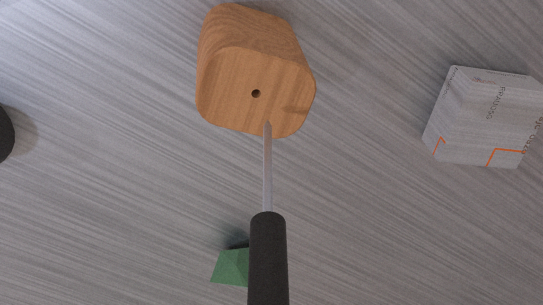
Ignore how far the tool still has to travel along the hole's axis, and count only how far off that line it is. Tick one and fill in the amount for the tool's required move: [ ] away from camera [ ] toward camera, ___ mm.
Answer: Toward camera, 5 mm

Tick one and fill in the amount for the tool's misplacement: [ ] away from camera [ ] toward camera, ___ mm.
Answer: Away from camera, 5 mm

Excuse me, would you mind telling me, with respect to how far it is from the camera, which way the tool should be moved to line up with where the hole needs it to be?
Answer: Nearer the camera

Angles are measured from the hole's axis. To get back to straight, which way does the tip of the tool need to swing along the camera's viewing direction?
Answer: Away from the camera

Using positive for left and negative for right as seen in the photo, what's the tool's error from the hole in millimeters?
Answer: -2 mm

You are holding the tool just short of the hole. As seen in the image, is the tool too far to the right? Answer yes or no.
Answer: Yes

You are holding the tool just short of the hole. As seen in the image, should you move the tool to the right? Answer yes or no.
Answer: No

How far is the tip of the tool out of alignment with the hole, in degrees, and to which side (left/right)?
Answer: 7 degrees, right

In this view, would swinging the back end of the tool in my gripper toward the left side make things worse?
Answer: Yes

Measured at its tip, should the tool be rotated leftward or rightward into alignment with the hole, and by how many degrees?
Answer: Leftward, 7°
